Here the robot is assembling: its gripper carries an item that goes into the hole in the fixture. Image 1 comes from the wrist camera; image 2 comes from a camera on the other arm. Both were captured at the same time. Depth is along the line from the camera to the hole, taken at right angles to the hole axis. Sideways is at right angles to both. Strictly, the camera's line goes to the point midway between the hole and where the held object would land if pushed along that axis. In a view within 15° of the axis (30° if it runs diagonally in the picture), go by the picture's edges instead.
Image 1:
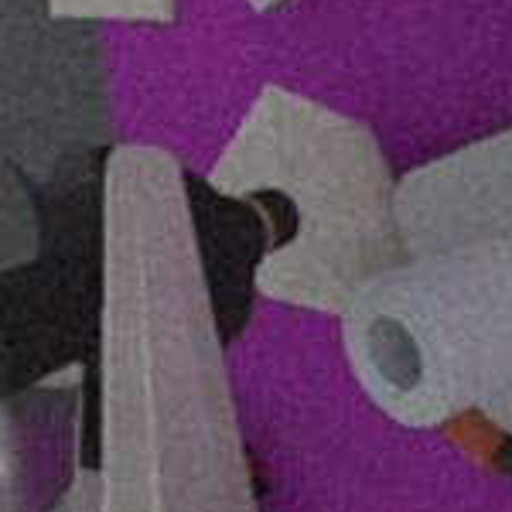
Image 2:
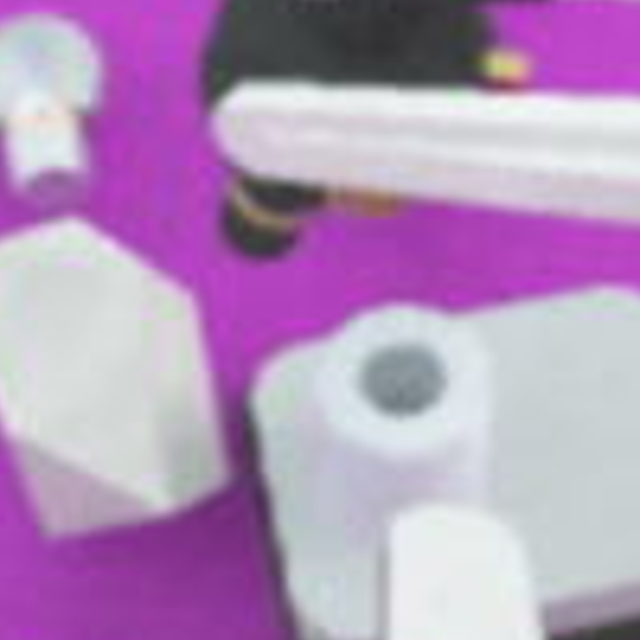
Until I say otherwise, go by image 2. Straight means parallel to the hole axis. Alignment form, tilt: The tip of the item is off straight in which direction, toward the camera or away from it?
The tip is off straight by 3.2° away from the camera.
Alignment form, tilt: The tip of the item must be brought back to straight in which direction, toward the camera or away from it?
The tip must be brought back 3.2° toward the camera.
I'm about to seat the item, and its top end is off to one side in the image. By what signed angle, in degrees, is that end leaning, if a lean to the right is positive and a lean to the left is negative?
19.4°
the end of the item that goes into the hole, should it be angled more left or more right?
right
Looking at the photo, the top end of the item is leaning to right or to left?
right
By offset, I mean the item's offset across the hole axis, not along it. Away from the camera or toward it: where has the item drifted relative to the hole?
Away from it
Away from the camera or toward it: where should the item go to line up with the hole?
Toward it
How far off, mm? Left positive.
18.9 mm
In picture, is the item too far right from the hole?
No
